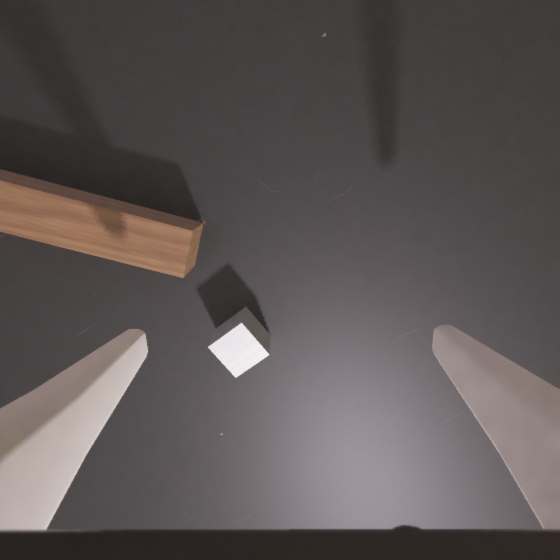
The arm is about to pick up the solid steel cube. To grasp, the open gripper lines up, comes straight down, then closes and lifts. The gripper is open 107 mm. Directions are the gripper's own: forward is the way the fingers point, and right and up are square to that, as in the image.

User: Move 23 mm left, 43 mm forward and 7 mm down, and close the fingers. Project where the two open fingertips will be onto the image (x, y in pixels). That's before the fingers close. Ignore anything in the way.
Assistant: (133, 315) and (351, 312)

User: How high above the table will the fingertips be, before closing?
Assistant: 11 mm

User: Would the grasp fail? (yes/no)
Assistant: yes
